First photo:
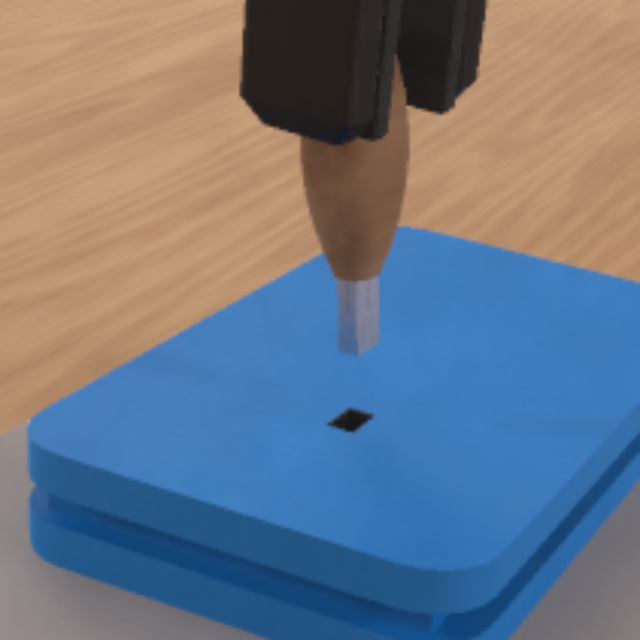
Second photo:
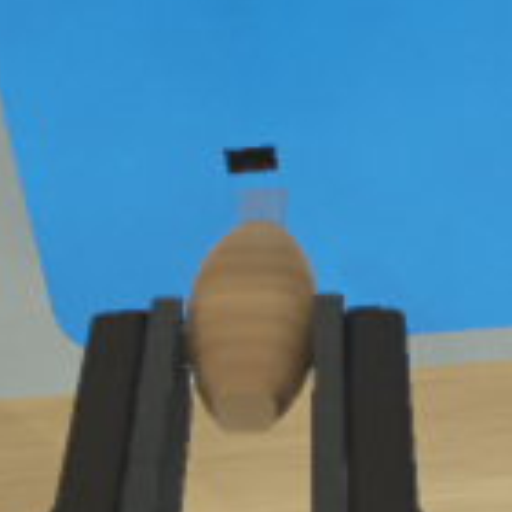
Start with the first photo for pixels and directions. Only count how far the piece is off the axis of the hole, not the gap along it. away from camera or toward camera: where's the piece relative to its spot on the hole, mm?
away from camera, 1.3 mm
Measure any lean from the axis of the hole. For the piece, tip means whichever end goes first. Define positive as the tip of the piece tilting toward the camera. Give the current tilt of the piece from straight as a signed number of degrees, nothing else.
2
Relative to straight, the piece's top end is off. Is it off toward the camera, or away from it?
away
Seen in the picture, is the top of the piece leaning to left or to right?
left
